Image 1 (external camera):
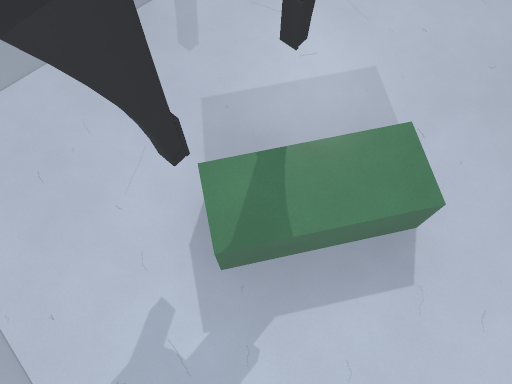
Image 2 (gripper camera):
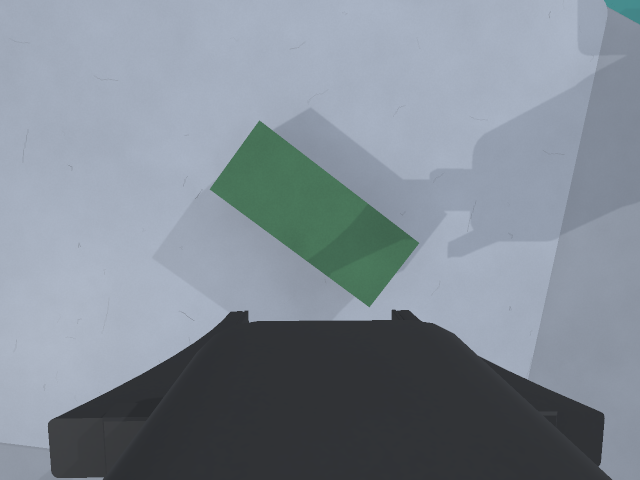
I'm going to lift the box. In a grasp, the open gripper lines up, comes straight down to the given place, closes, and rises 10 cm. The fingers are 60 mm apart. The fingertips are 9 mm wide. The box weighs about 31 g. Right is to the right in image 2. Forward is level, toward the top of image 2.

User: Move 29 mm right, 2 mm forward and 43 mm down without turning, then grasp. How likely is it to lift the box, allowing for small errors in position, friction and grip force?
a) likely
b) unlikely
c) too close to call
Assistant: b

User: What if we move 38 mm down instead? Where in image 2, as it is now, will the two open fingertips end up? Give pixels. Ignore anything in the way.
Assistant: (260, 297) and (375, 297)

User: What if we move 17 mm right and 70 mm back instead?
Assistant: (290, 475) and (425, 473)
